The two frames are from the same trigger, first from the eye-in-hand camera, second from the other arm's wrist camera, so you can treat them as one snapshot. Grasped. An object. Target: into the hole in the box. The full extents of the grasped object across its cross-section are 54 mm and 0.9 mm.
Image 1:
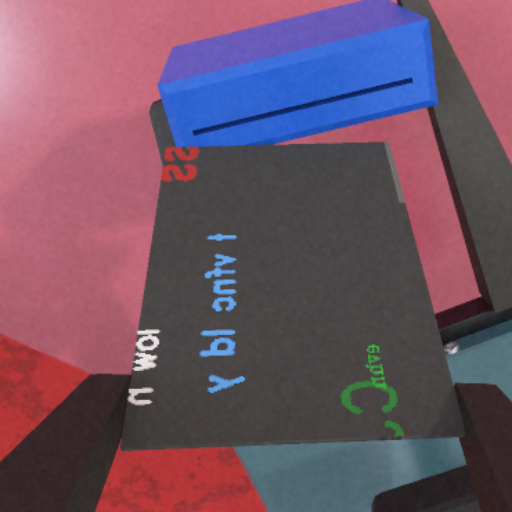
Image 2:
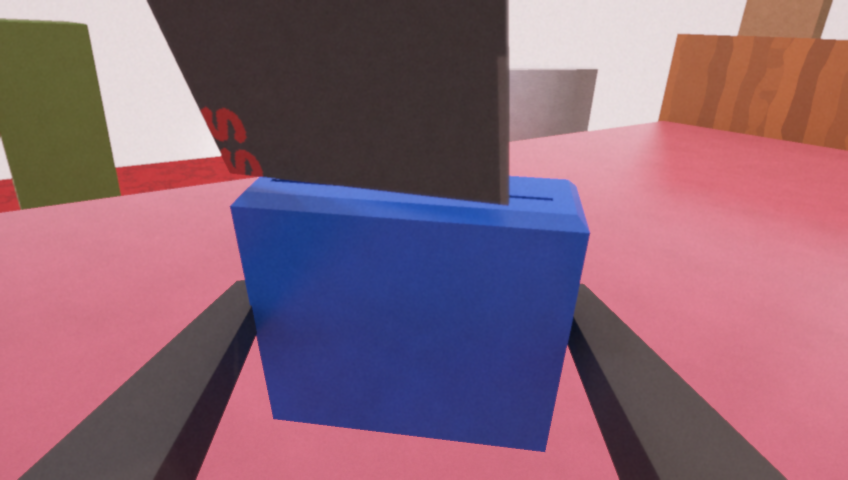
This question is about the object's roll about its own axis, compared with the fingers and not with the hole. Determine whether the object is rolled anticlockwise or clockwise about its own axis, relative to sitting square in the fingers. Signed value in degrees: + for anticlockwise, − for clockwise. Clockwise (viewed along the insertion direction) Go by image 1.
1
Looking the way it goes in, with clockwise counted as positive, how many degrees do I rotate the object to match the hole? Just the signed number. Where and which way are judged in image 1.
-11
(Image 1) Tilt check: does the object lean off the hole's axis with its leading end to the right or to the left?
Right
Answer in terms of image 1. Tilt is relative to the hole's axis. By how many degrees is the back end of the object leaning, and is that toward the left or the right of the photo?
2°, toward the left.
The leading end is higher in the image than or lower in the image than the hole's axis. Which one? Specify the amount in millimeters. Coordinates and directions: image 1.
Lower, 8.5 mm
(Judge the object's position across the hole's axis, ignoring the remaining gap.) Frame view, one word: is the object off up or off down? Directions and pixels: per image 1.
down
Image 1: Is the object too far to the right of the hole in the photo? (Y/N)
N
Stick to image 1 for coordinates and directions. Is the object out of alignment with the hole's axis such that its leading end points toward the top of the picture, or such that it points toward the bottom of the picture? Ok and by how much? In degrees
Up, 16°
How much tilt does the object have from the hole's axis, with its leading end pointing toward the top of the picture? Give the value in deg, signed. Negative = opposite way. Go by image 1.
16
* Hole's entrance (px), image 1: [302, 106]
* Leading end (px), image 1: [278, 145]
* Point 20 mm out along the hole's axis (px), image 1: [311, 128]
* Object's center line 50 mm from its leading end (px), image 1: [286, 286]
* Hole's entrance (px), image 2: [407, 189]
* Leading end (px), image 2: [357, 187]
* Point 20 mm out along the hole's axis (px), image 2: [407, 81]
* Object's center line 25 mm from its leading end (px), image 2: [320, 49]
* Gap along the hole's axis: 2.9 mm
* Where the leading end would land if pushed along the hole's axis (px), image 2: [358, 202]
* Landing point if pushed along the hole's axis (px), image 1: [277, 142]
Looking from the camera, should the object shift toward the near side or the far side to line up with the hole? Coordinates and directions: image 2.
Far side
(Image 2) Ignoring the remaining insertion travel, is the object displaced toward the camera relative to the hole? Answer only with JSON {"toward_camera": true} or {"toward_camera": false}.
{"toward_camera": true}
